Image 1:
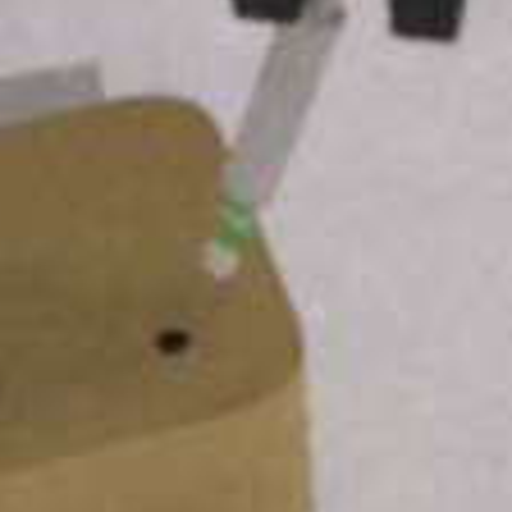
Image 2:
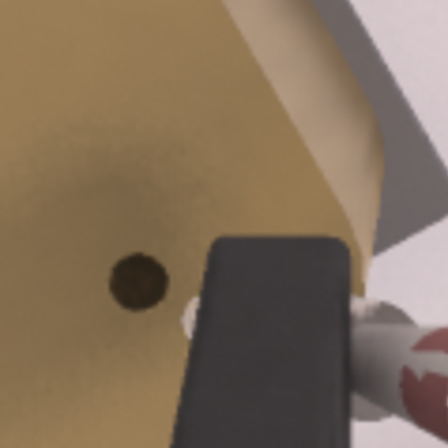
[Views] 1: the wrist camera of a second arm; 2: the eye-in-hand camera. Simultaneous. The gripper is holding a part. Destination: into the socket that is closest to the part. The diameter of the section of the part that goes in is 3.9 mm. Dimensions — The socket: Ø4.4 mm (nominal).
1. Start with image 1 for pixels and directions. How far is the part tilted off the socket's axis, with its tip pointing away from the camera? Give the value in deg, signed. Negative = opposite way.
-3
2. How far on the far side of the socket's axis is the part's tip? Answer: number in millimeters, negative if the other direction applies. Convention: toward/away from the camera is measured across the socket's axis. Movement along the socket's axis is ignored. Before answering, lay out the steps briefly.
Image 1: tip at (217, 265), socket at (173, 340)
Image 2: tip at (210, 320), socket at (138, 282)
Let g be the gap along the axis, d the offset away from image 1's camera, and s the offset to the right in image 1
s ≈ 6.6 mm
In image 1 it looks 8.3 mm out along the axis: 0.65 g + 0.76 d - 0.02 s = 8.3
In image 2 it looks -0.1 mm out along the axis: 0.25 g - 0.63 d - 0.74 s = -0.1
Solving: g = 14.9 mm, d = -1.7 mm
Final answer: -1.7
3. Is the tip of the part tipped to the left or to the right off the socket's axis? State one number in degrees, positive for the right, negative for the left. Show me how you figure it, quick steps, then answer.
Tip at (217, 265)
30 mm back along its center line: (291, 72)
If it were straight, that would be at (196, 79)
The difference has a component of 96.0 px to the right
At about 9.05 px/mm, that's 96.0 / 9.05 = 10.6 mm
Its rear end leans asin(10.6 / 30) = 21° that way, so its tip points to the left
Final answer: -21
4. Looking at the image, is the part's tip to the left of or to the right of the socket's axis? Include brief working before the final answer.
Tip at (217, 265), socket at (173, 340)
Gap along the axis ≈ 14.7 mm
Pushed straight in, it lands at (225, 343)
Its miss has a component of 51.8 px to the right
Scale that way ≈ 7.8 px/mm
Offset = 51.8 / 7.8 = 6.6 mm
Final answer: Right
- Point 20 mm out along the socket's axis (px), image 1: (157, 232)
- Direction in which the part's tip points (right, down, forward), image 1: [-0.31, 0.66, 0.68]
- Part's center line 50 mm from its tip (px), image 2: (431, 376)
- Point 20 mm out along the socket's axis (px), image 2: (102, 347)
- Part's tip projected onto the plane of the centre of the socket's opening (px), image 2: (229, 274)
